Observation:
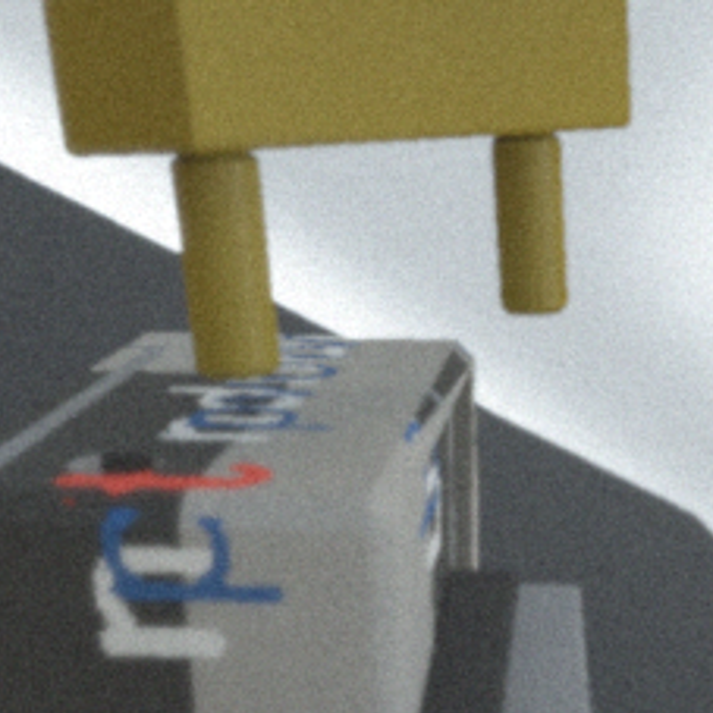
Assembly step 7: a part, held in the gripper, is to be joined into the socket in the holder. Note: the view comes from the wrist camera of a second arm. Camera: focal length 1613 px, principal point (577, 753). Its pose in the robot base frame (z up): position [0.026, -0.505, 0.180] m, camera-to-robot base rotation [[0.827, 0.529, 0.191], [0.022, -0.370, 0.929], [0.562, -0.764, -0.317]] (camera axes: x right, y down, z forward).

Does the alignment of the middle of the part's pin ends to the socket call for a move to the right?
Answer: no

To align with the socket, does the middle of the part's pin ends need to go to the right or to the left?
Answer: left
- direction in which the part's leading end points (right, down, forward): [0.04, 0.93, 0.37]
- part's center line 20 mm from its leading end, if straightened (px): (396, 56)

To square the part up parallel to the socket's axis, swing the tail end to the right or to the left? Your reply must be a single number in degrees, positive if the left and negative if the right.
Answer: -3

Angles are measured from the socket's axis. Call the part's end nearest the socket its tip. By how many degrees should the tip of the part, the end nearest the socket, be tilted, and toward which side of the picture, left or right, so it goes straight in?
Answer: 3° to the left

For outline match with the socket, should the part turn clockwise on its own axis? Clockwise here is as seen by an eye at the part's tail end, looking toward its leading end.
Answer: no

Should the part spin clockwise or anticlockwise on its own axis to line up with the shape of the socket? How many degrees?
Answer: anticlockwise, 31 degrees
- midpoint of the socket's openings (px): (183, 406)

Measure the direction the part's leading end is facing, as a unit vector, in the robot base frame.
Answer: [0.60, 0.00, -0.80]
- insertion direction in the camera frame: [-0.02, 0.91, 0.41]

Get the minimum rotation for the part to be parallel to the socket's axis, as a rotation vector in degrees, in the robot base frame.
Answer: [2, 4, 2]

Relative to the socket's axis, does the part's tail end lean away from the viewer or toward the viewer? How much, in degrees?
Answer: away, 3 degrees
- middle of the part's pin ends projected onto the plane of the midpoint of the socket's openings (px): (405, 406)

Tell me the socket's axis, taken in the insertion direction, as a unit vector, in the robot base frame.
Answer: [0.55, 0.05, -0.84]

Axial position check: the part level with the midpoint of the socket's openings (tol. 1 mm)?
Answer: no

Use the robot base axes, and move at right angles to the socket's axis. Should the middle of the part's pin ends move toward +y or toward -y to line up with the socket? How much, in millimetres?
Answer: -y, 2 mm
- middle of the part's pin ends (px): (403, 340)
